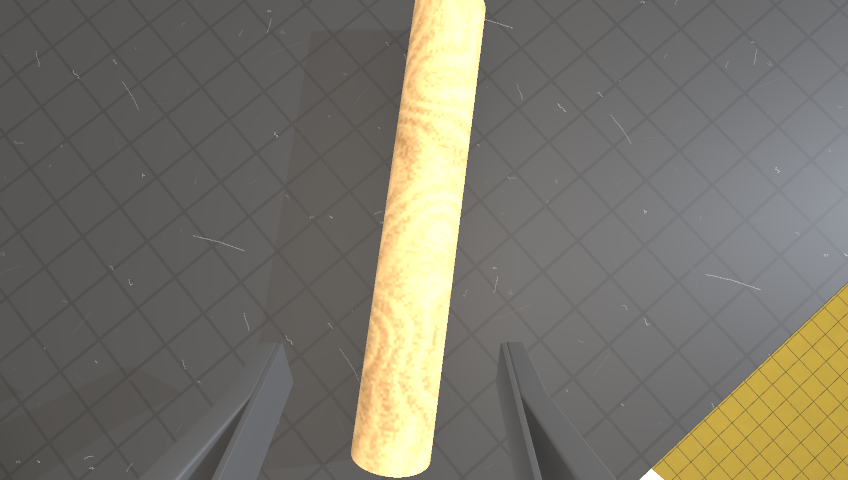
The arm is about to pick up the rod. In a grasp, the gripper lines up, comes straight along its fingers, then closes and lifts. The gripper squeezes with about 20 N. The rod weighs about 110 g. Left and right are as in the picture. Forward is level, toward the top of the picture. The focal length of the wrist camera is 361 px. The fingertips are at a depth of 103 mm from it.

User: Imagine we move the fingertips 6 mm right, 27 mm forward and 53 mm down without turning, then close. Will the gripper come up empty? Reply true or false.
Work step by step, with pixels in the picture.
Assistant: Open fingertips: (350, 270) and (486, 269)
Their height above the table: 19 mm
Way in: clear.
The fingers overlap it by 23 mm from their tips.
Width at the pads: 34 mm
Once gripped, the pads press on it about 10° from head-on.
Weight: about 110 g
Center of mass: (422, 219)
The pads can hold that.
Answer: false
